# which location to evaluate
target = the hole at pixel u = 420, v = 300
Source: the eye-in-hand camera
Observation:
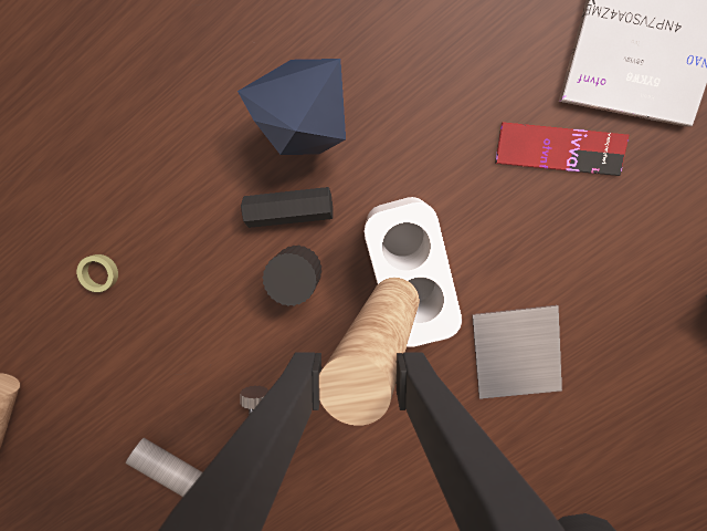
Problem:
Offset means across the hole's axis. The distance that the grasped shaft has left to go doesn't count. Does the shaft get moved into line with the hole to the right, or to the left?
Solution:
right

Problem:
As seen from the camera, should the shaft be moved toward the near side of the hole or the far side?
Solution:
far

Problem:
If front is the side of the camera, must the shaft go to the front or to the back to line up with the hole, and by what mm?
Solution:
To the back, 3.9 mm.

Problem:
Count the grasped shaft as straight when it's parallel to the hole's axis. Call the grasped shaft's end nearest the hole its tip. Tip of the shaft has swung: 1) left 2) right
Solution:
2
